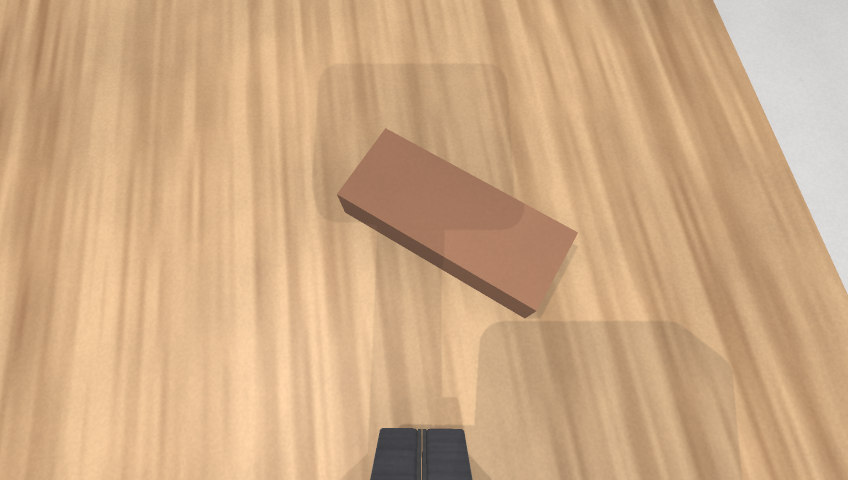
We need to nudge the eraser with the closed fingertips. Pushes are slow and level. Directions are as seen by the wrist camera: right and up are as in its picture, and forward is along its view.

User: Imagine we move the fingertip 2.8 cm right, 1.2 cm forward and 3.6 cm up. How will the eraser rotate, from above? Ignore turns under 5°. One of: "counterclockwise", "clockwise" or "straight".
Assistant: counterclockwise

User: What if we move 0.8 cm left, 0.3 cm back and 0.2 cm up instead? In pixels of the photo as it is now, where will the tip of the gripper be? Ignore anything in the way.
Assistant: (382, 445)
